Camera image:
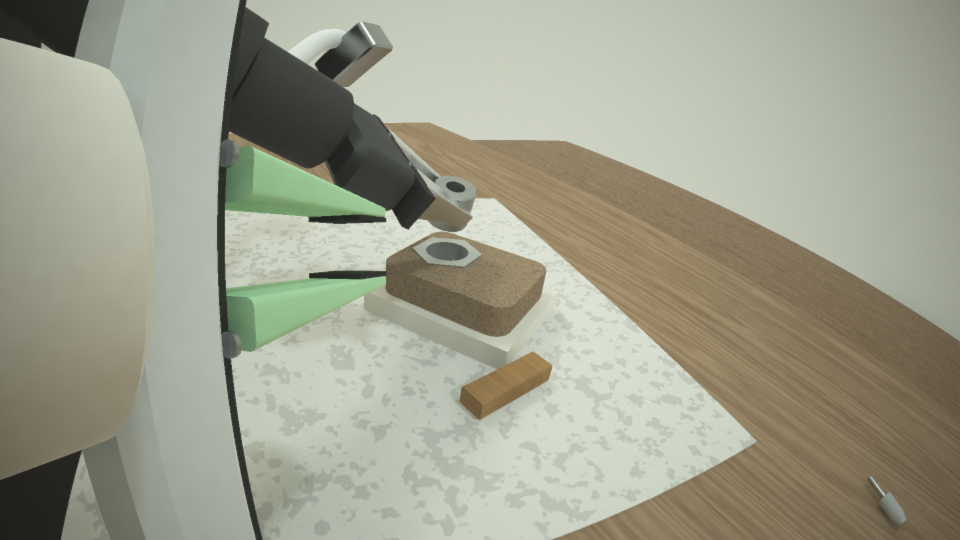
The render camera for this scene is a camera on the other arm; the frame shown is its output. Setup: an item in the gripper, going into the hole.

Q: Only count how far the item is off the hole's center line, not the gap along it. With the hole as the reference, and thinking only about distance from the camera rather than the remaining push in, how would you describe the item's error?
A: Further from the camera than the target
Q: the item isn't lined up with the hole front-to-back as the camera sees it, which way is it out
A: back, away from the camera
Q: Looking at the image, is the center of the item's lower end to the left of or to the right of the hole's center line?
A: left
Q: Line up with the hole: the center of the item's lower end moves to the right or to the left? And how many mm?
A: right, 2 mm
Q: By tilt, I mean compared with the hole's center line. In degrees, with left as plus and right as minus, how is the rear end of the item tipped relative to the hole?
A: -8°
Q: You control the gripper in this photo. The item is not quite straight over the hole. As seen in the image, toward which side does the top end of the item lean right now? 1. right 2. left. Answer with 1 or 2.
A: 1
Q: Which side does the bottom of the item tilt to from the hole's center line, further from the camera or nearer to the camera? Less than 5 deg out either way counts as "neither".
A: further
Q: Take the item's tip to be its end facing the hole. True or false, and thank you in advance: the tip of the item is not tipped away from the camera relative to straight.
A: False
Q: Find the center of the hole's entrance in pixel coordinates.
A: (447, 250)
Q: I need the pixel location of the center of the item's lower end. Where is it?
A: (446, 218)
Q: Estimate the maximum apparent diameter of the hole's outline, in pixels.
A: 42 px
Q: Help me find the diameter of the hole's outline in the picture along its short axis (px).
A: 18 px
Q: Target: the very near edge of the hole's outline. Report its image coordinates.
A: (446, 260)
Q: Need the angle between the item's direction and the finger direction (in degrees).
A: 57 deg
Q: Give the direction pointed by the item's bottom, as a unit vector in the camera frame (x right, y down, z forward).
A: [-0.26, 0.72, 0.65]
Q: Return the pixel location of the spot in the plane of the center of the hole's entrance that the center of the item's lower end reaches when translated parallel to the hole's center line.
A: (443, 249)
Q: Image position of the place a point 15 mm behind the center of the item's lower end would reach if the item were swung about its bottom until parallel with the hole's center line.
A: (448, 198)
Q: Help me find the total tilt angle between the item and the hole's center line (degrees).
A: 16 deg
